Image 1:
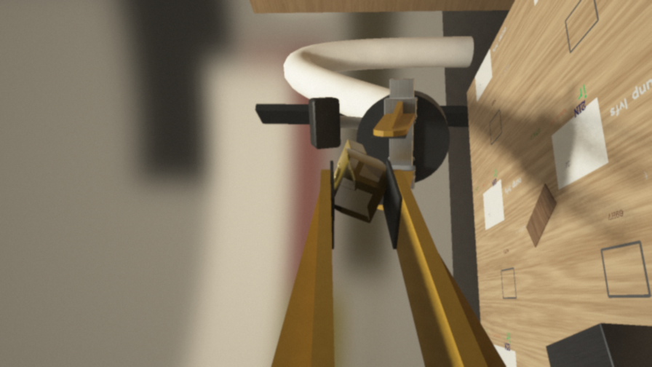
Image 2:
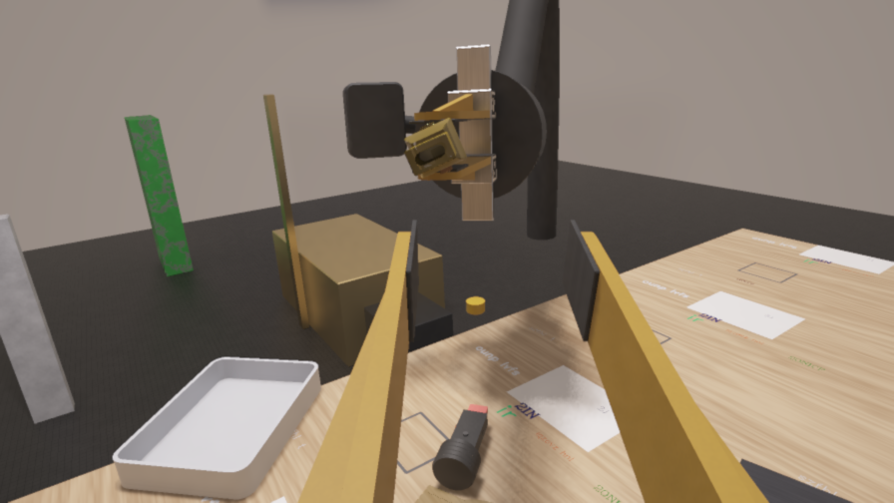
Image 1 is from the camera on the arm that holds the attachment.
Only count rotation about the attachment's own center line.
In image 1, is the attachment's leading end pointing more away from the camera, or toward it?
away
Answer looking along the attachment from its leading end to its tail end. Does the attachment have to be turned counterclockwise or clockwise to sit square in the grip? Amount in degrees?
21.7° clockwise
